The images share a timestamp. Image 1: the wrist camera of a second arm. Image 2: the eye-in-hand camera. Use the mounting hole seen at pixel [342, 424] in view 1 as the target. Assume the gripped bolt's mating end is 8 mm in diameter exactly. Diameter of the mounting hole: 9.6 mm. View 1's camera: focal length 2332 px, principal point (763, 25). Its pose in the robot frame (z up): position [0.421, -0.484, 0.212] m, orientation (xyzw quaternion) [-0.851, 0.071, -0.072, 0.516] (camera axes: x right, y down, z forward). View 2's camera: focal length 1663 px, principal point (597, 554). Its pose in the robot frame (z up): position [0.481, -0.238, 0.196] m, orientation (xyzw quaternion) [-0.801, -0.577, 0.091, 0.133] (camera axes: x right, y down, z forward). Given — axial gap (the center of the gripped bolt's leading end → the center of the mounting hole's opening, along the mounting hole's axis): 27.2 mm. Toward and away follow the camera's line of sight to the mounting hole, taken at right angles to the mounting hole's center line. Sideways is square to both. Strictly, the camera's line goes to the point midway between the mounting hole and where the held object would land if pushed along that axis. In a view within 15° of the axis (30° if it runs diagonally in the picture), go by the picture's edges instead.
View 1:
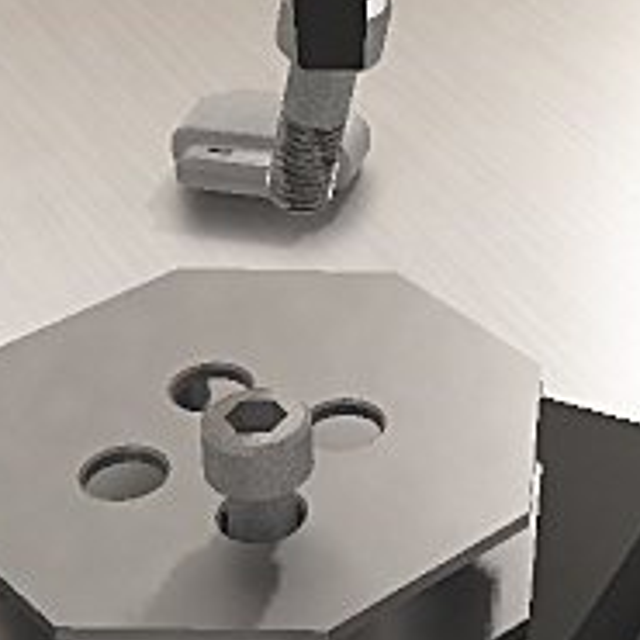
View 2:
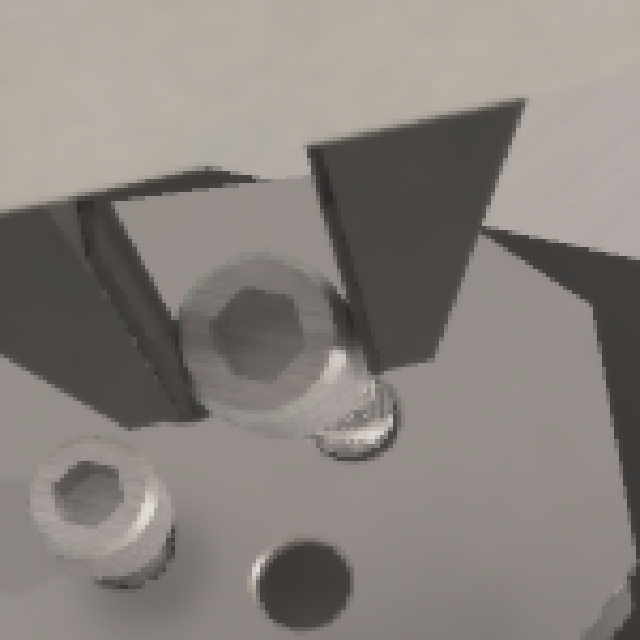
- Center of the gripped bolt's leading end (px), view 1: (297, 194)
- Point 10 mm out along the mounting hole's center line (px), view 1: (339, 357)
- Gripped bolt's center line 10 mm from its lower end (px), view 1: (311, 129)
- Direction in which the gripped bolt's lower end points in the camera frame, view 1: [-0.26, 0.80, 0.53]
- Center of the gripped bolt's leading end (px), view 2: (350, 411)
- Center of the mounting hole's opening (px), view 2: (302, 582)
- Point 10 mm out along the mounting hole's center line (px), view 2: (285, 550)
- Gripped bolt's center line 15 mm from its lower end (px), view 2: (309, 377)
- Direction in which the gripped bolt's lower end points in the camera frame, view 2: [0.07, 0.09, 0.99]
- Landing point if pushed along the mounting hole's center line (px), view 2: (385, 517)
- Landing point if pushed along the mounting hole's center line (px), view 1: (307, 379)
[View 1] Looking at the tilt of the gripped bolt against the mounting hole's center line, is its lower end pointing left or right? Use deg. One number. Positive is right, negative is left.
-11
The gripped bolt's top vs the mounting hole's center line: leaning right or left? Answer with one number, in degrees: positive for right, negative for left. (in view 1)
11
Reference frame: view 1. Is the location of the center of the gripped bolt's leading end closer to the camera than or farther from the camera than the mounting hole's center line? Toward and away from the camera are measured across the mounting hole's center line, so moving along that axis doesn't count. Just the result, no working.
Farther
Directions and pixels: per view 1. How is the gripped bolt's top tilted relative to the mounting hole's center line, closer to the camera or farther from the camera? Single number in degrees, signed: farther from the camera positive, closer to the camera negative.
-8
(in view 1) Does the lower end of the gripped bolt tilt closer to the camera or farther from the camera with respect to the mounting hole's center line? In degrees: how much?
8° farther
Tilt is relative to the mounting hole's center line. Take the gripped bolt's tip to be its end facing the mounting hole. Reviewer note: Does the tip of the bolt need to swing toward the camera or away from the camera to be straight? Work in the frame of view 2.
The tip needs to swing 10° toward the camera.
